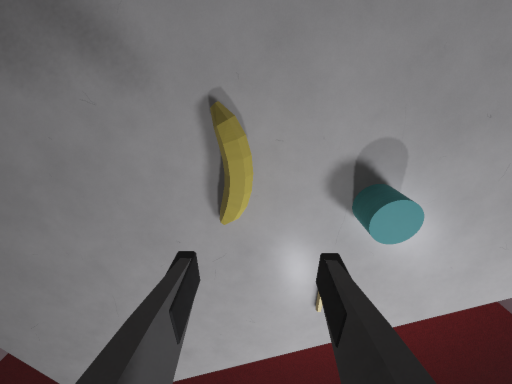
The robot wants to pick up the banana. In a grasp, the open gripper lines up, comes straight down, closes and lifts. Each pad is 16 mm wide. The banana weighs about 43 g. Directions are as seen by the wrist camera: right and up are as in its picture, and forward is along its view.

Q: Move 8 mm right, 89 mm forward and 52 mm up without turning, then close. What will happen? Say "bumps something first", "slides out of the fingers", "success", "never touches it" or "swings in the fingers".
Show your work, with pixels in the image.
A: Open fingertips: [234, 174] and [296, 174]
Their height above the table: 16 mm
Way in: a finger hits the banana at [232, 177].
Answer: bumps something first

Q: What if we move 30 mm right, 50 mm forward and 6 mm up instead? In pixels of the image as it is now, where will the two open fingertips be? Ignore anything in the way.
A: [258, 232] and [336, 233]

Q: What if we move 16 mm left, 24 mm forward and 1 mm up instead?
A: [182, 249] and [277, 250]

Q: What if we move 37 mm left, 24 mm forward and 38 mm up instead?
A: [148, 188] and [242, 189]

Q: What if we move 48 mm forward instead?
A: [217, 241] and [296, 242]
